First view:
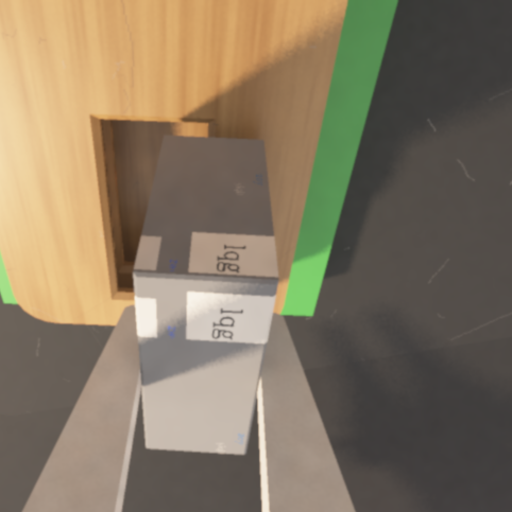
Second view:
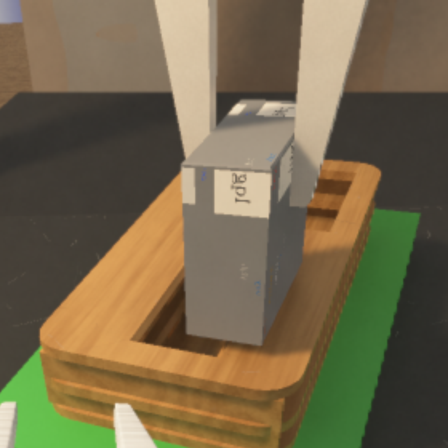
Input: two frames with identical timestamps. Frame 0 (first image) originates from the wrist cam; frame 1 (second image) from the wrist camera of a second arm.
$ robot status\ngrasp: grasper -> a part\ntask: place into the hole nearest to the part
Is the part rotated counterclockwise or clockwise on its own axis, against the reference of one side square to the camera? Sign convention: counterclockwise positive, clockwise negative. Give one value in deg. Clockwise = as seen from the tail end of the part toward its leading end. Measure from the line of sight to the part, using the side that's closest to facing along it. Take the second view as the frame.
-15
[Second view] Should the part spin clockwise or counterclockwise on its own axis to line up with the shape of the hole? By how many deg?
0 degrees
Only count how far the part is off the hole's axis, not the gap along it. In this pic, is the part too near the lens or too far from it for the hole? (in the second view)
Too near
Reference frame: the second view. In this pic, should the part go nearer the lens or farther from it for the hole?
Farther
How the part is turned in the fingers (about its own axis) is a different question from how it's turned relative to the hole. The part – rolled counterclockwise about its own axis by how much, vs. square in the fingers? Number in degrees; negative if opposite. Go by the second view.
0
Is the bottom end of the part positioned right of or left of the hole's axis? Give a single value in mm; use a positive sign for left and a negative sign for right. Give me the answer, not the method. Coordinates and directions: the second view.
-15.5
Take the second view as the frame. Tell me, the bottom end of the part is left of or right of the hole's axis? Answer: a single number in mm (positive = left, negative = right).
-15.5
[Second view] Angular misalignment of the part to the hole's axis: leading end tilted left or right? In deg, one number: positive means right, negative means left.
1
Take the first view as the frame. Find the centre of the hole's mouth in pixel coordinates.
(155, 223)
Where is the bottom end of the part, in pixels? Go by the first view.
(208, 230)
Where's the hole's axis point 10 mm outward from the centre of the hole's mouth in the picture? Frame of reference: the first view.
(153, 242)
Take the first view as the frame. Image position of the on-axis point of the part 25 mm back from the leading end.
(205, 284)
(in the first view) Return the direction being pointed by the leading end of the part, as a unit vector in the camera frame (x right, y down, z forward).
[0.05, -0.69, 0.72]
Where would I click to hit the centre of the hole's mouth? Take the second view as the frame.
(204, 300)
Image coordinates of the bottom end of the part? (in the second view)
(247, 297)
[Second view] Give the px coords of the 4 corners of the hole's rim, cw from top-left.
(194, 257), (264, 266), (216, 353), (136, 338)
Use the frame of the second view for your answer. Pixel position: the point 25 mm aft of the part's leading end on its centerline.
(250, 231)
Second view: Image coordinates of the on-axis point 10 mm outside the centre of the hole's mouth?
(204, 276)
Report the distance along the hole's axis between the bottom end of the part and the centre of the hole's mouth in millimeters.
3.7 mm
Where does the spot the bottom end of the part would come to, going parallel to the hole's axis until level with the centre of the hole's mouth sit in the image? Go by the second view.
(247, 306)
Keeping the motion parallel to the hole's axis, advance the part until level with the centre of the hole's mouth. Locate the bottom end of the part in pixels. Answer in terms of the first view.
(208, 223)
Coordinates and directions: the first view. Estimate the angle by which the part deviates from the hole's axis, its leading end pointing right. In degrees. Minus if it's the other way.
1
